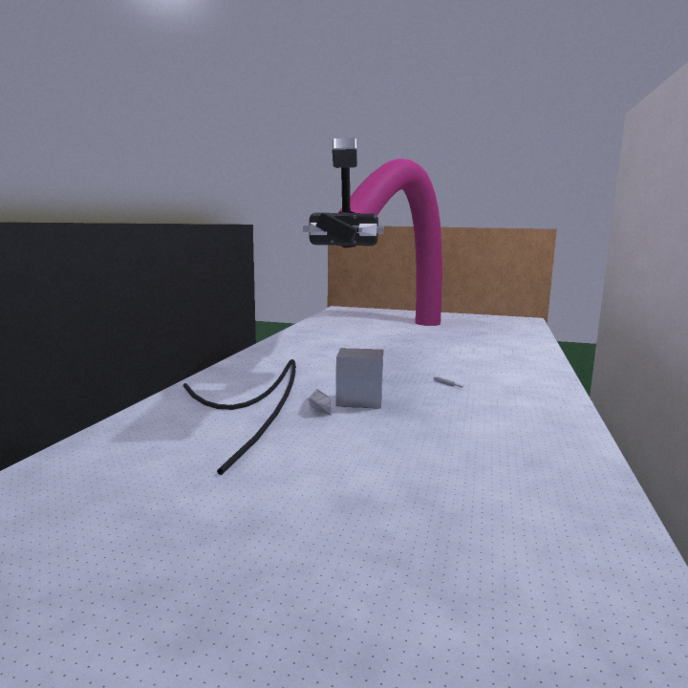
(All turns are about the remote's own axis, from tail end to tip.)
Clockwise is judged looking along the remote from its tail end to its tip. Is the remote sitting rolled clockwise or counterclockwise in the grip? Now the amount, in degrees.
26° counterclockwise
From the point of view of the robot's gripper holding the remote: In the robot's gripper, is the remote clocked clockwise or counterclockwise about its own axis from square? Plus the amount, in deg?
26° counterclockwise
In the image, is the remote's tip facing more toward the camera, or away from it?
toward
